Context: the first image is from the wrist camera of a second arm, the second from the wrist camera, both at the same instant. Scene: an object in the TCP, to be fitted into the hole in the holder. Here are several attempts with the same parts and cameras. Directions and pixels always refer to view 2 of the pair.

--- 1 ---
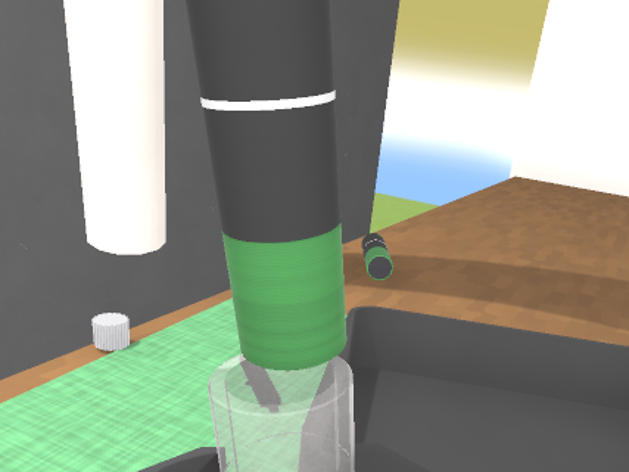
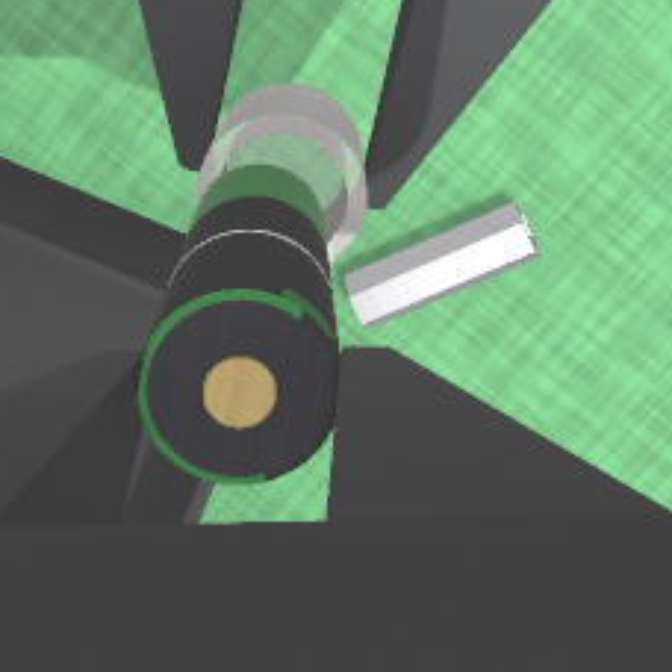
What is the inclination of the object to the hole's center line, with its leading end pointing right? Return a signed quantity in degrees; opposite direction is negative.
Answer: -1
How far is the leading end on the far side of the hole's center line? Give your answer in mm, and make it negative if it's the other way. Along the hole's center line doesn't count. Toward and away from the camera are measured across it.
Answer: 4.0
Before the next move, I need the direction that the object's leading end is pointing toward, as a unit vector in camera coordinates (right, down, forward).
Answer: [-0.06, -0.17, 0.98]

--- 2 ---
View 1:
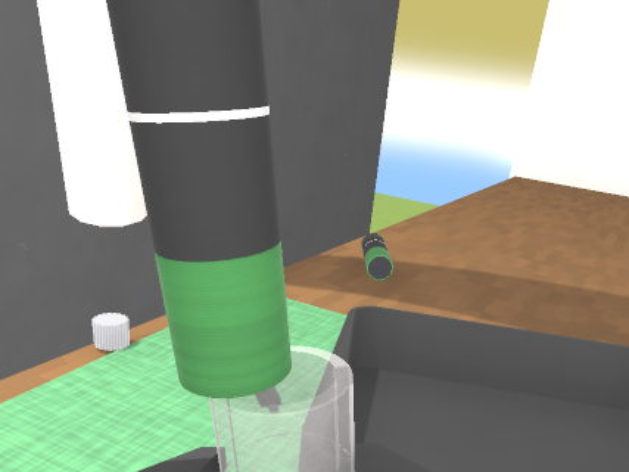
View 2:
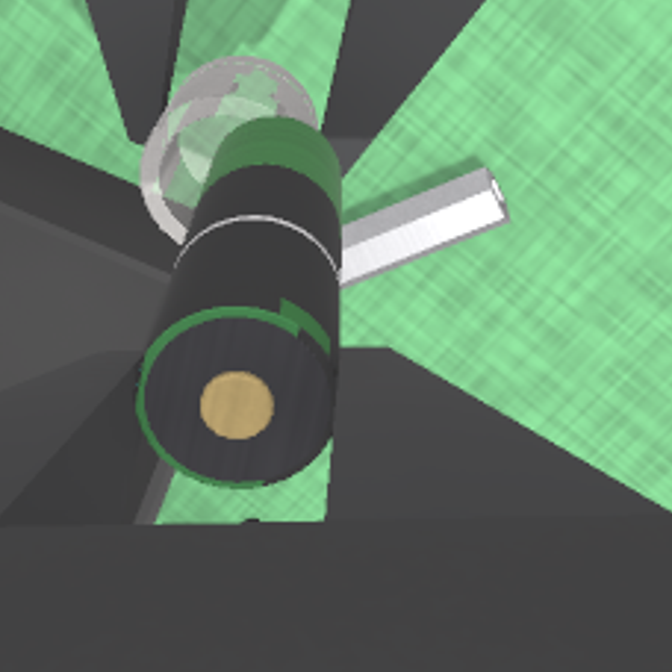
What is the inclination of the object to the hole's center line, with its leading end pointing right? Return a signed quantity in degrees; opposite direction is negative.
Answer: -1
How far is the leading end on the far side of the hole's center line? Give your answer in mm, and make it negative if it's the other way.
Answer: -3.6
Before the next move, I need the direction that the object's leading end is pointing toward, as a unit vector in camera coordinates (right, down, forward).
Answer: [-0.02, -0.30, 0.95]

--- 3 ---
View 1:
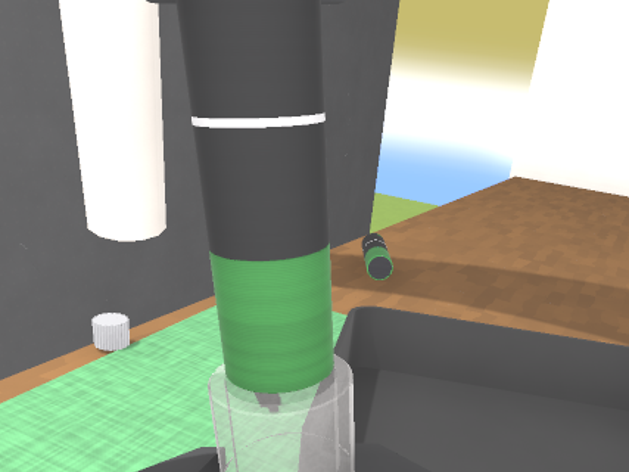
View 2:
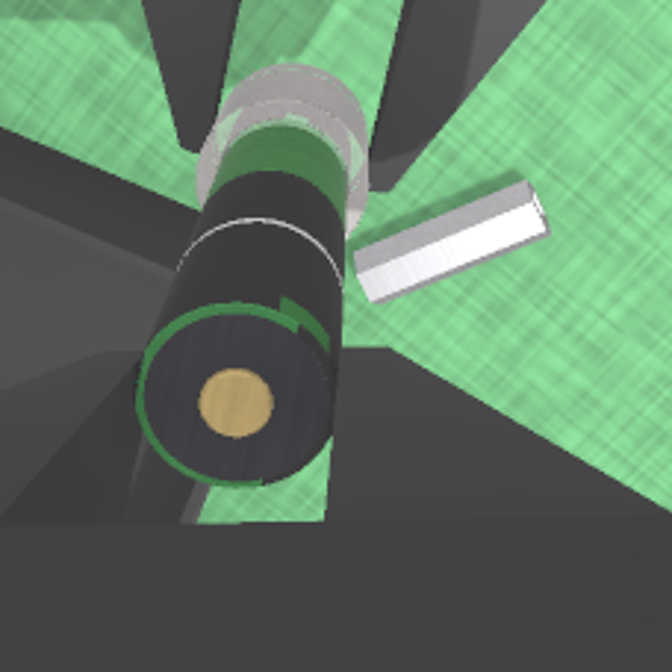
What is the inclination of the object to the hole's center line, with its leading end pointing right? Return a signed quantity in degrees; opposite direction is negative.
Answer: 0
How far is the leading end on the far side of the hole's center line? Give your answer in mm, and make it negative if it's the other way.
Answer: 0.0
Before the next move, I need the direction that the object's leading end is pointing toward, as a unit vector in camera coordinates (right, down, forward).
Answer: [0.00, -0.27, 0.96]

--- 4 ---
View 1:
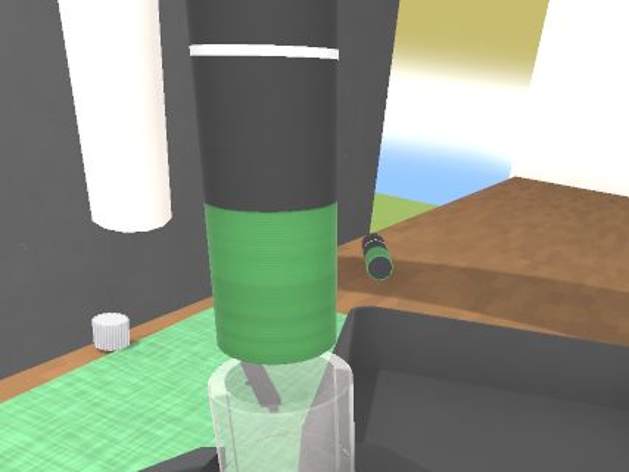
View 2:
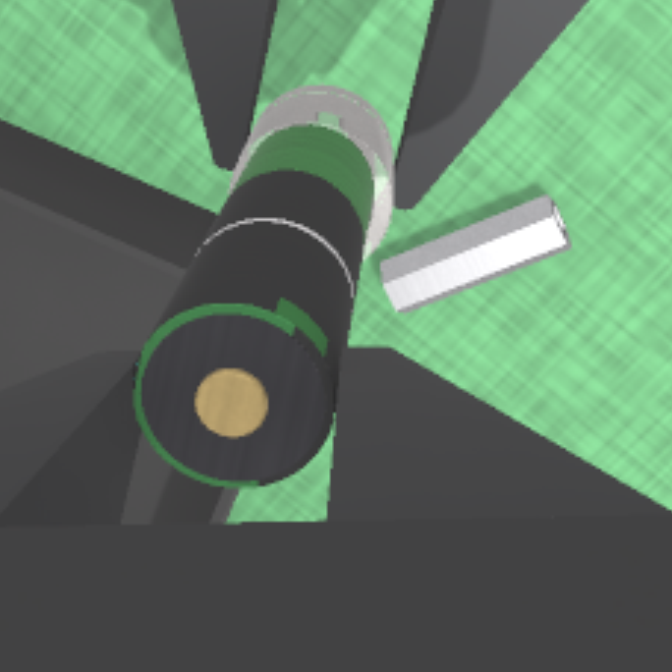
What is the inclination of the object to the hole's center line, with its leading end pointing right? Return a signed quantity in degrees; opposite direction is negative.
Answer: 2
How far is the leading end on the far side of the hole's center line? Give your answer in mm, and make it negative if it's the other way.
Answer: -6.3
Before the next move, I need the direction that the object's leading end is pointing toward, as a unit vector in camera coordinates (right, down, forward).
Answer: [0.07, -0.28, 0.96]

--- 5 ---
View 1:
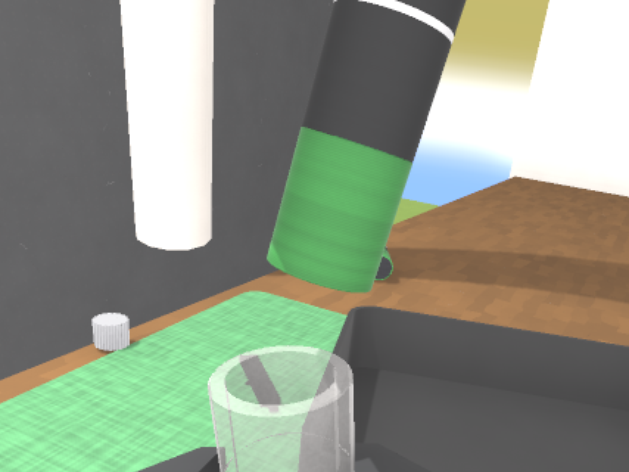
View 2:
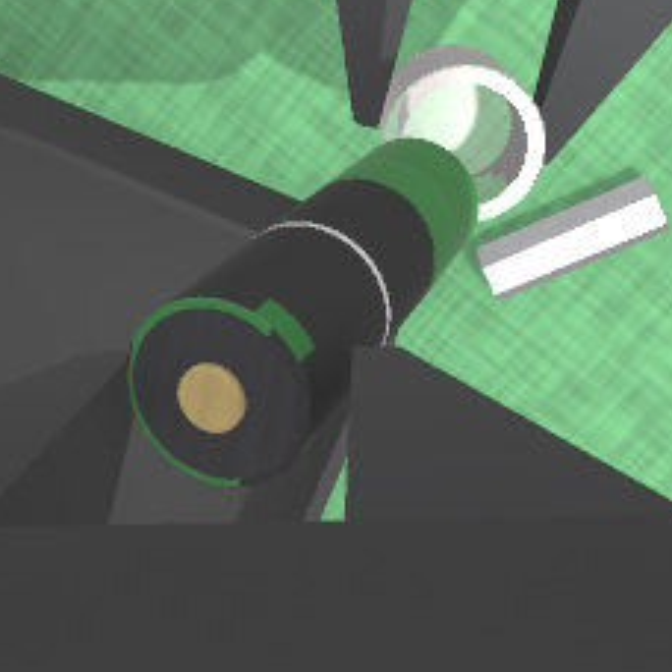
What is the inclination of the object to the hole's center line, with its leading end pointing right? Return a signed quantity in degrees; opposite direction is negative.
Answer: 20
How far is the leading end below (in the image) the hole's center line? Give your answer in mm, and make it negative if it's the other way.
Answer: 5.3
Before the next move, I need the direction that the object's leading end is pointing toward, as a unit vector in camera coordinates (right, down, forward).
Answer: [0.33, -0.24, 0.91]

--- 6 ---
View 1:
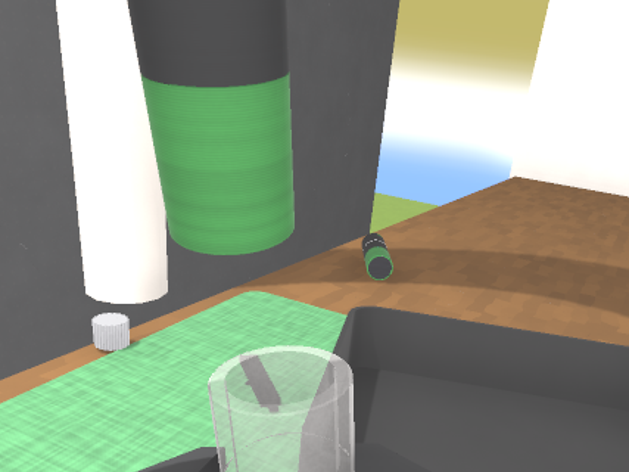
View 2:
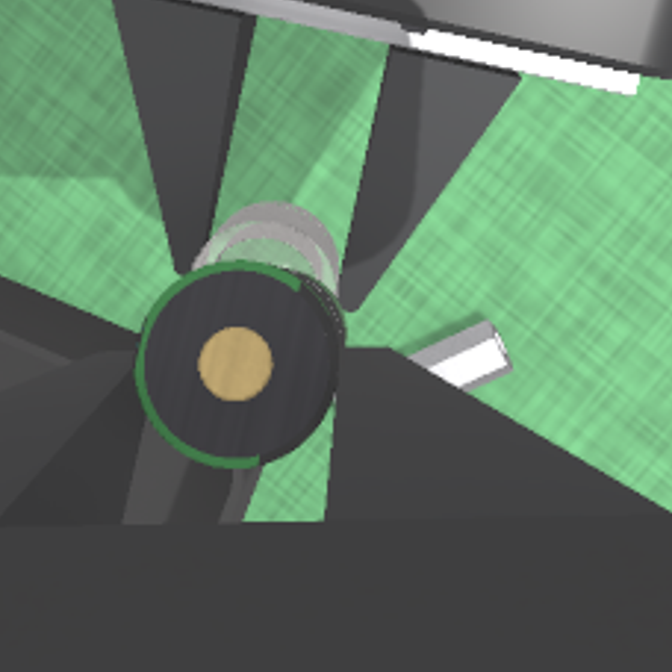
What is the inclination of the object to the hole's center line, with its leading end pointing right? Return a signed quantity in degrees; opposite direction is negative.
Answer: 0
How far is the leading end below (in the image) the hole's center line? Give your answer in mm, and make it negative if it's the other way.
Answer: 0.1
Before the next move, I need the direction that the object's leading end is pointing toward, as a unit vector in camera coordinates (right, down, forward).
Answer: [0.00, 0.12, 0.99]
